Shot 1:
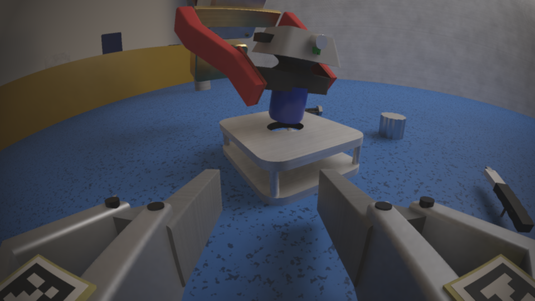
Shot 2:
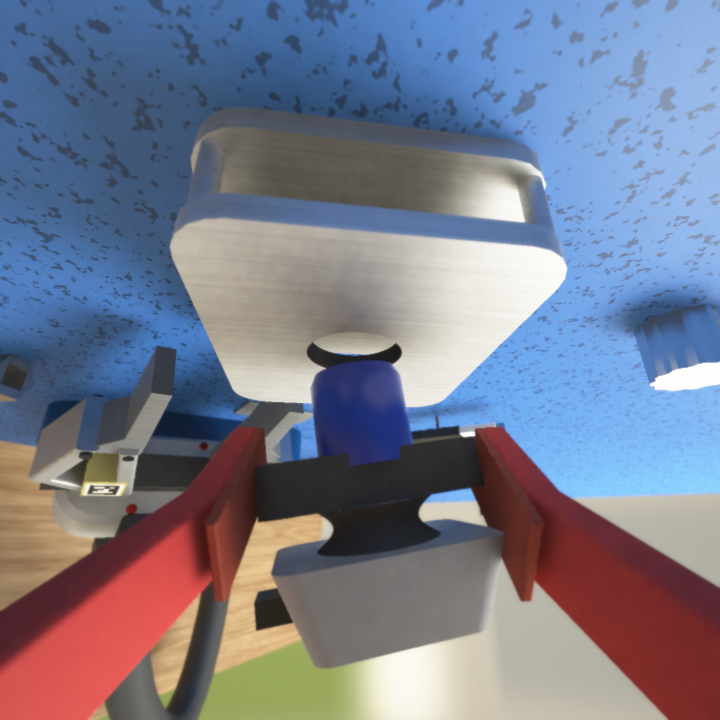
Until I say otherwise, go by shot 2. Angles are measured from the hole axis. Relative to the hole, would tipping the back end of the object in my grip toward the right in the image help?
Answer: No
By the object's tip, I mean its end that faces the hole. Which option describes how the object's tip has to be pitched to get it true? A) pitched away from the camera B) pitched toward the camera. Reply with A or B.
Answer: A
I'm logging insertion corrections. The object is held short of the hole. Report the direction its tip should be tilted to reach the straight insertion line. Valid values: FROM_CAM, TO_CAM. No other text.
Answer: FROM_CAM
